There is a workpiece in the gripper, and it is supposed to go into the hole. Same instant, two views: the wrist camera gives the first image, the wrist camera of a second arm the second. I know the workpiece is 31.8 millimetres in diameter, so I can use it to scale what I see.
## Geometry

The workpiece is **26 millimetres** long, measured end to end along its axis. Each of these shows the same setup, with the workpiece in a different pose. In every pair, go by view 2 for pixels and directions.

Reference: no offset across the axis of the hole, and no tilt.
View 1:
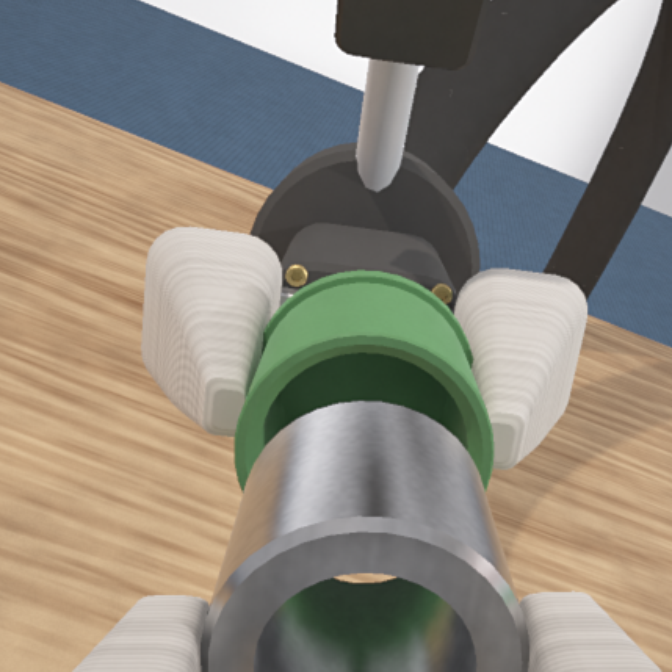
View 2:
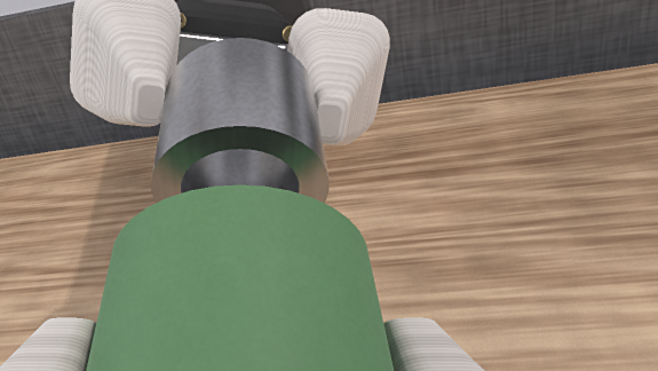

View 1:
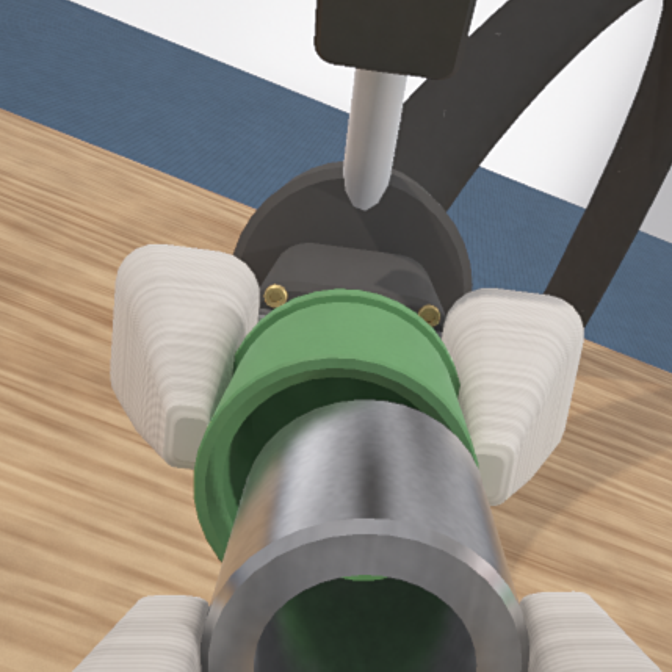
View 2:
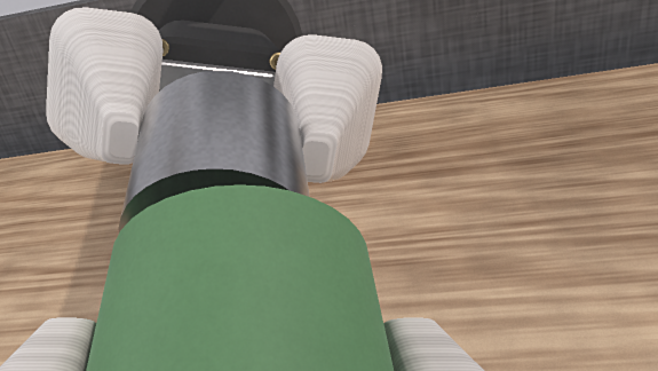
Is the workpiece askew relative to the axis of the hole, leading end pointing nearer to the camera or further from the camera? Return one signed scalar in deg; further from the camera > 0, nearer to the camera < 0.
-3
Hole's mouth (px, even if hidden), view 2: (240, 266)
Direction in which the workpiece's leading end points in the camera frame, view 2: [0.01, 0.59, -0.80]
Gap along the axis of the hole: 4.8 mm

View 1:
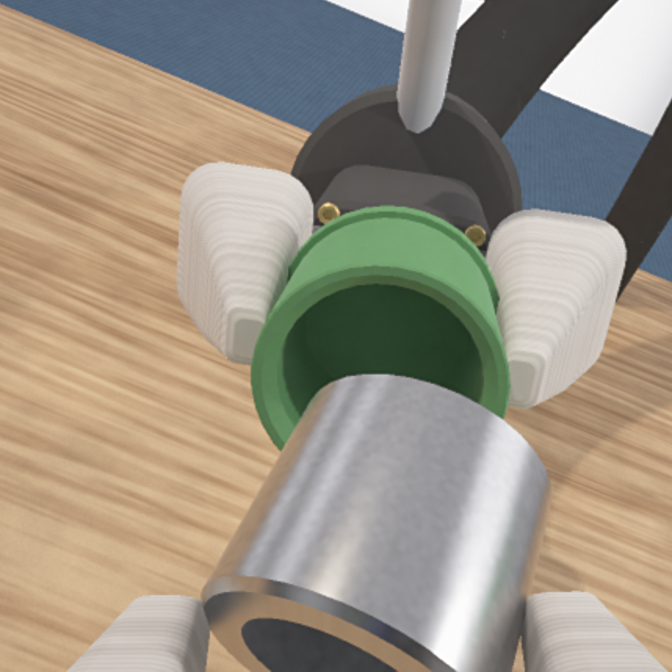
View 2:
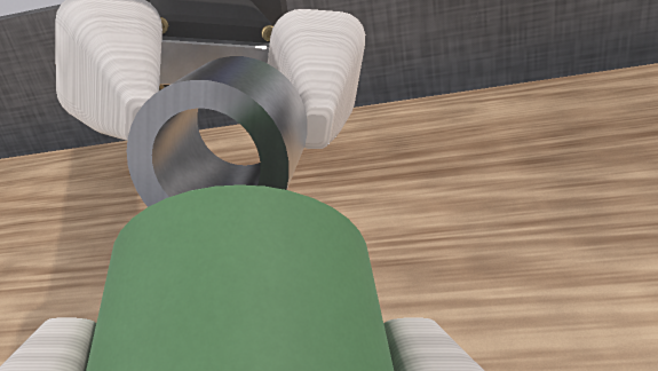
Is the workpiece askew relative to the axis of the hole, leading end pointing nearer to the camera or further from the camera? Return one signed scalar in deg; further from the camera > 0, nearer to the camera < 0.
-25
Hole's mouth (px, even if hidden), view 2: (240, 266)
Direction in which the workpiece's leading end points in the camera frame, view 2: [-0.25, 0.23, -0.94]
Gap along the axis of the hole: 20.7 mm

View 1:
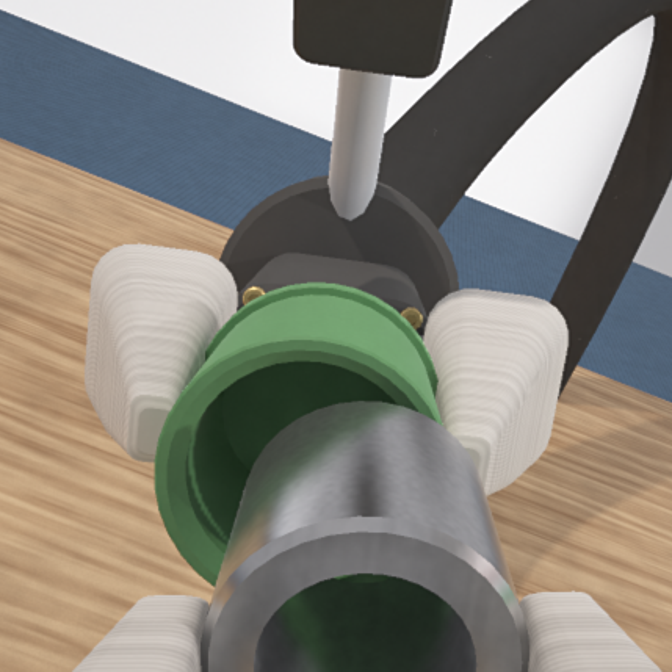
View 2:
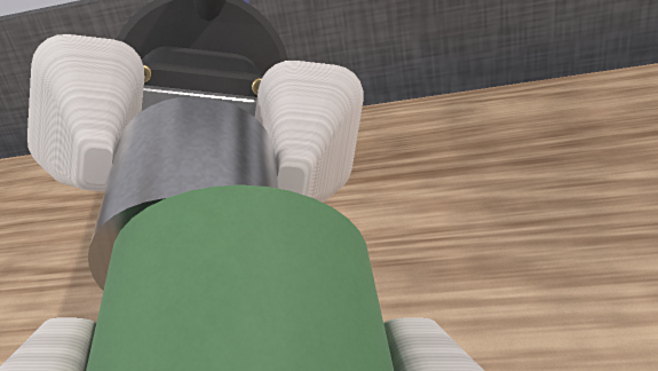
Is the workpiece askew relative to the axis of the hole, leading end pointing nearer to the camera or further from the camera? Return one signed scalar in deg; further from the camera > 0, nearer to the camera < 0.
-5
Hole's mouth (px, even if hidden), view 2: (240, 266)
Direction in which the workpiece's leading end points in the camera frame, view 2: [0.01, 0.57, -0.82]
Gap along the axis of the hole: 1.5 mm
